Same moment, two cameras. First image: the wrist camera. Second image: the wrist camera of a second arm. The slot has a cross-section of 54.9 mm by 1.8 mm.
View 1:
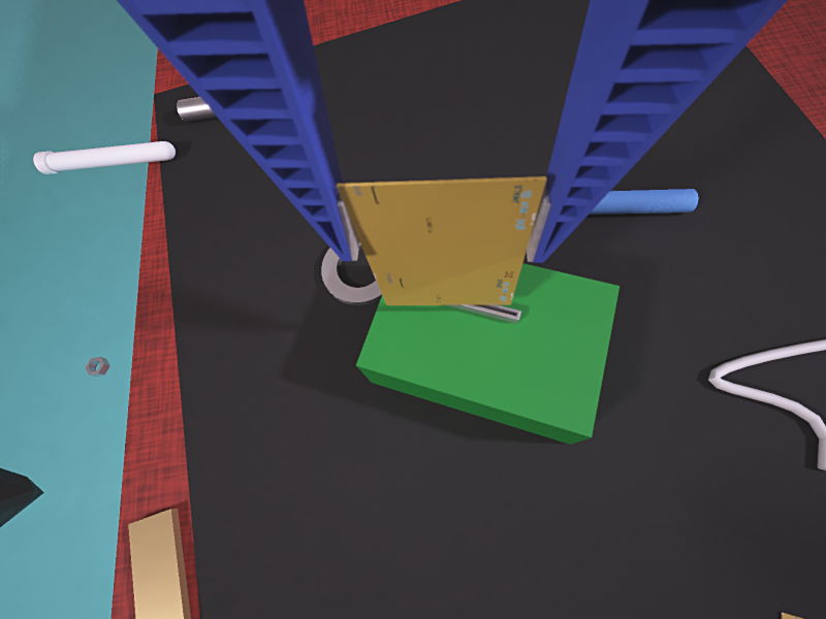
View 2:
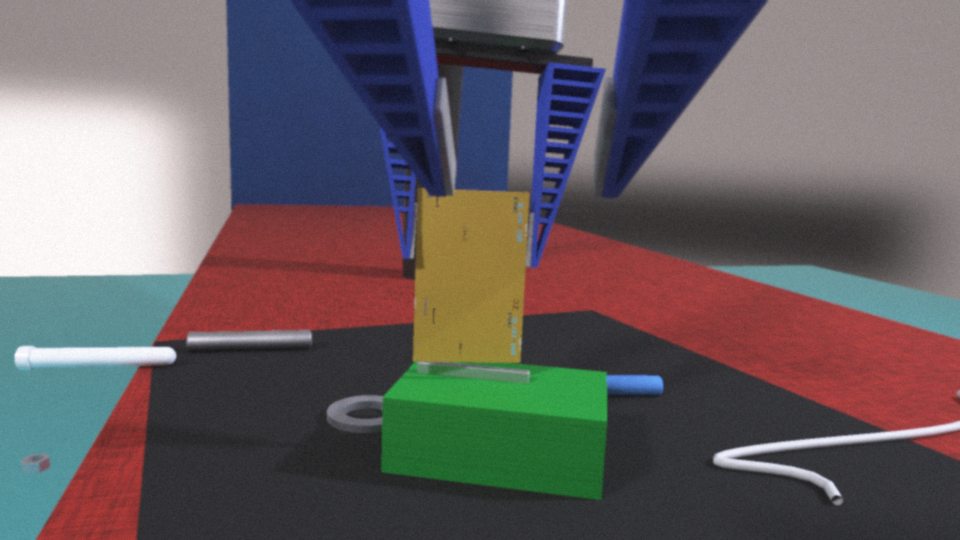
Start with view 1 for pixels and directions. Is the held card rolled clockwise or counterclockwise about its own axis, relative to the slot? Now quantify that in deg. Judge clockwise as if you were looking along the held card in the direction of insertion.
counterclockwise, 16°
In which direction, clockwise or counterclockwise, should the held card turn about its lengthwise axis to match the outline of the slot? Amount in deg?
clockwise, 16°
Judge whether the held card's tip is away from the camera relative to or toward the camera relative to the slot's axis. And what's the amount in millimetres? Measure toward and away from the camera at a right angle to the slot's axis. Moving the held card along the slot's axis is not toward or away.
toward, 4 mm
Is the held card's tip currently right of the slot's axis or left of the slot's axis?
left
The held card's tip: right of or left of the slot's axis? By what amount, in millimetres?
left, 4 mm
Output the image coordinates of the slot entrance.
[456, 298]
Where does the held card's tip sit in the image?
[447, 304]
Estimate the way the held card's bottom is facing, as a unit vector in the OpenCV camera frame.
[0.10, 0.36, 0.93]
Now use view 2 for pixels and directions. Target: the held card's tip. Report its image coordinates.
[467, 362]
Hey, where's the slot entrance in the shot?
[473, 366]
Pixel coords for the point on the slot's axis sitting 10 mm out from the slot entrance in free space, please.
[473, 347]
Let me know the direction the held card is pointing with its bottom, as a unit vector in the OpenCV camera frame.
[-0.04, 0.98, 0.18]
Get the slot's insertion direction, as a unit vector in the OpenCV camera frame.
[-0.04, 0.98, 0.17]
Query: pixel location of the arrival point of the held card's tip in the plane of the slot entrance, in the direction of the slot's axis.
[466, 368]
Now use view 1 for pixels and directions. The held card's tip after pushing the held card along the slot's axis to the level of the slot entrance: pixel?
[448, 307]
